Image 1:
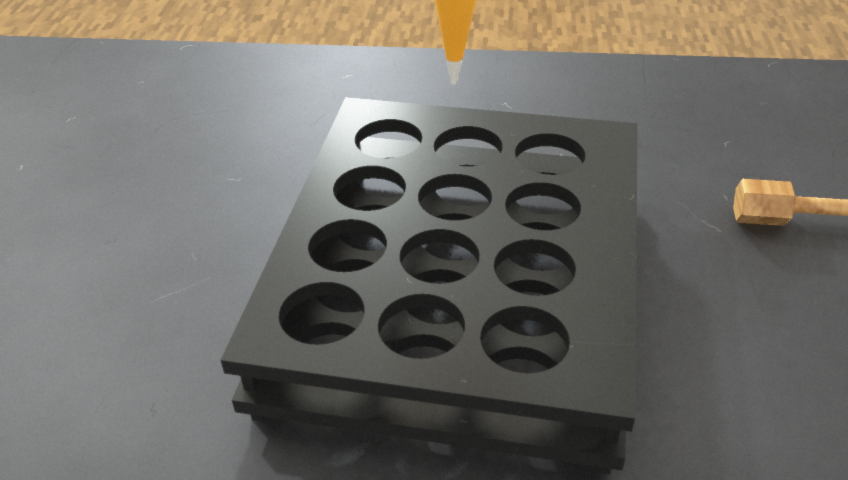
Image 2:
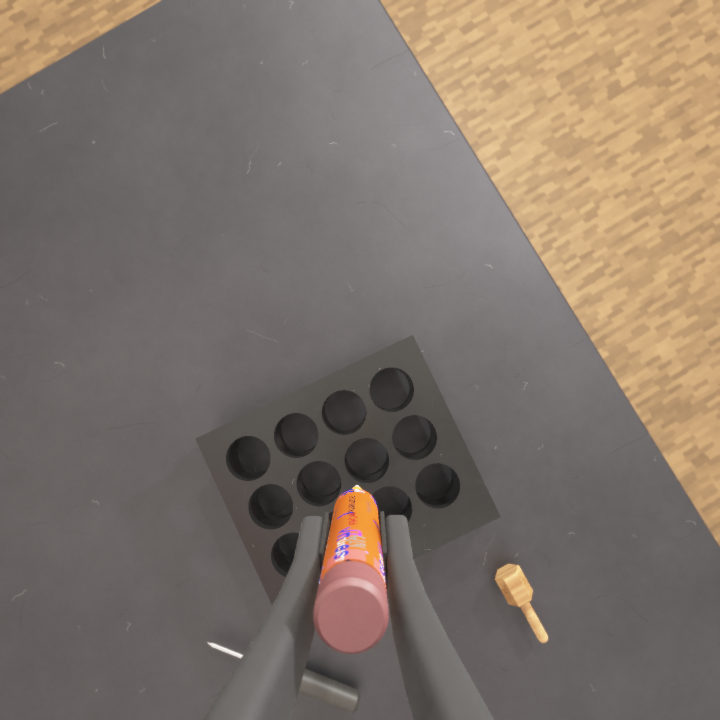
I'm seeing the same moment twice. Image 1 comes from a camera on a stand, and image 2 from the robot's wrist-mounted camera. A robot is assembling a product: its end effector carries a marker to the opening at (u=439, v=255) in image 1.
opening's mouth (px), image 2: (318,483)
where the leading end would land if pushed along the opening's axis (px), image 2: (357,465)
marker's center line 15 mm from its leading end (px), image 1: (454,29)
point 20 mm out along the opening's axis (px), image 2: (314,494)
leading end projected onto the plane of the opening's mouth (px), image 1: (453,207)
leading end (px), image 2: (357,486)
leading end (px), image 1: (454,82)
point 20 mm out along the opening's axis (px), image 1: (438,197)
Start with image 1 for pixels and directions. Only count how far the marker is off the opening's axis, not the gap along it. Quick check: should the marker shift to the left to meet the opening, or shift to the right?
It should shift to the left.
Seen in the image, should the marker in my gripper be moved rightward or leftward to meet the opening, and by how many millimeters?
Leftward, 4 mm
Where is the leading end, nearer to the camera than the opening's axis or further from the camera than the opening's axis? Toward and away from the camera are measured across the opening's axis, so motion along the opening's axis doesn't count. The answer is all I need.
further
